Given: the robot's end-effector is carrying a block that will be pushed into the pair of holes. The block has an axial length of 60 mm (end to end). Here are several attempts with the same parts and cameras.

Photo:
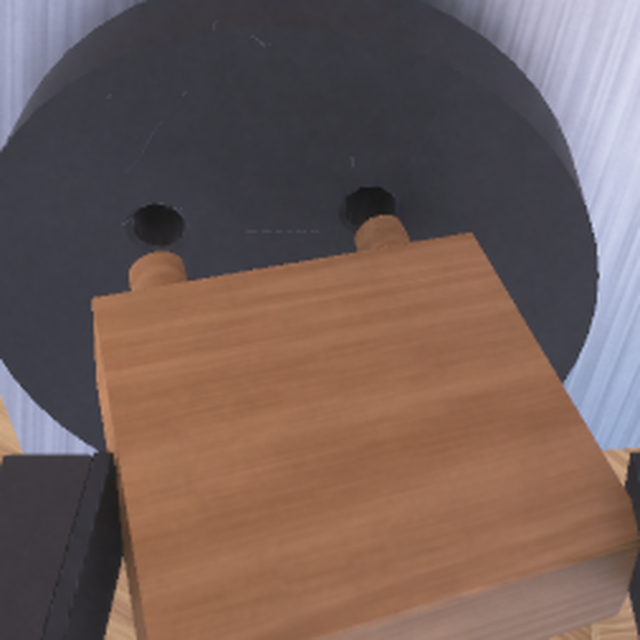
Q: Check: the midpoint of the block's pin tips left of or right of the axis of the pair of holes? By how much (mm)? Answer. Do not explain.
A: right, 1.7 mm
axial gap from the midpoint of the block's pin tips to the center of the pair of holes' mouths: 9.2 mm

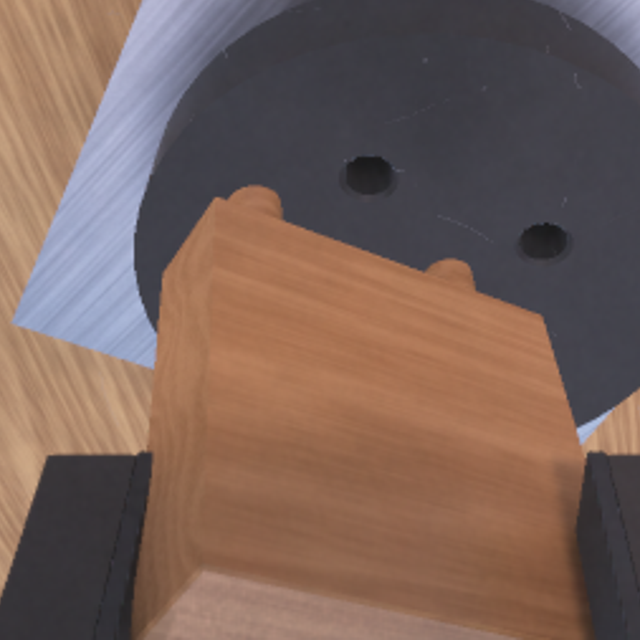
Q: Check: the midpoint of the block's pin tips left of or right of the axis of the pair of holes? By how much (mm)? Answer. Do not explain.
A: left, 17.1 mm
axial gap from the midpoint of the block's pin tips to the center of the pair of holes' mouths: 19.5 mm

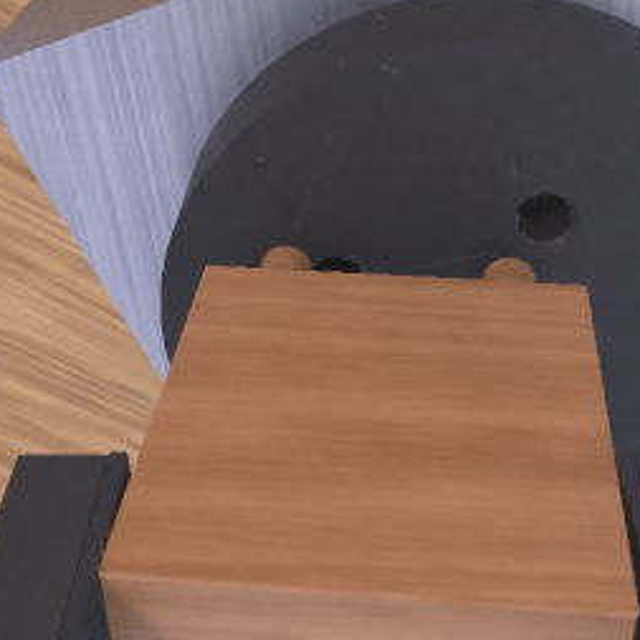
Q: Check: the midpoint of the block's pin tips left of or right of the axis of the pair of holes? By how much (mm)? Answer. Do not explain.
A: left, 6.6 mm
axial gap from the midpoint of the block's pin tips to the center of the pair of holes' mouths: 1.3 mm

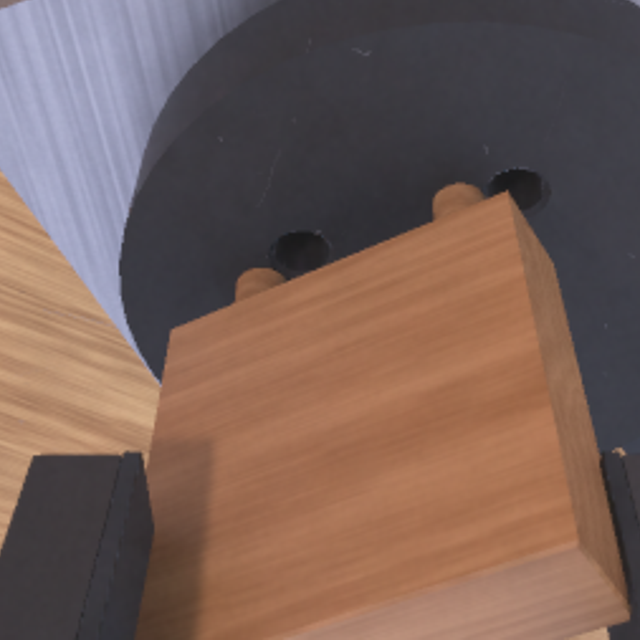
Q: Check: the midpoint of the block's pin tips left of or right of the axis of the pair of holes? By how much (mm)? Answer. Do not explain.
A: left, 7.7 mm
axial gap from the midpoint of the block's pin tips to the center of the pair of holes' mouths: 0.2 mm

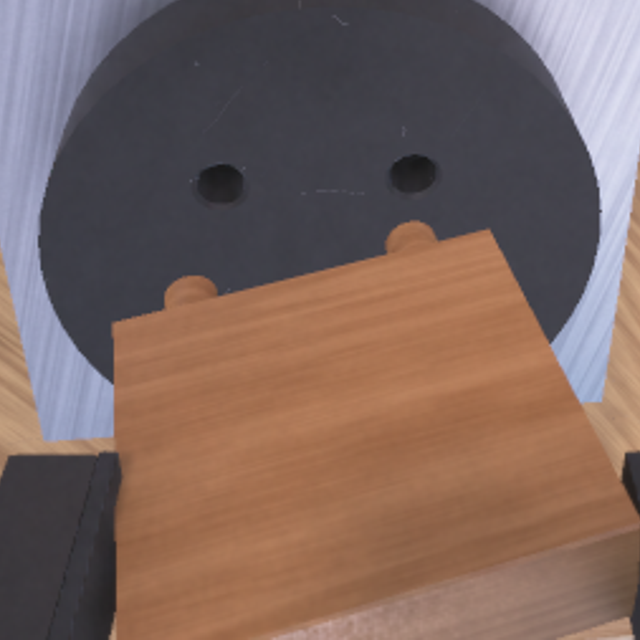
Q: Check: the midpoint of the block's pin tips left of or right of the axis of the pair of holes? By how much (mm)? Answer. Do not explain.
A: left, 3.5 mm
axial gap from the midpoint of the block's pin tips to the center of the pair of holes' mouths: 26.4 mm
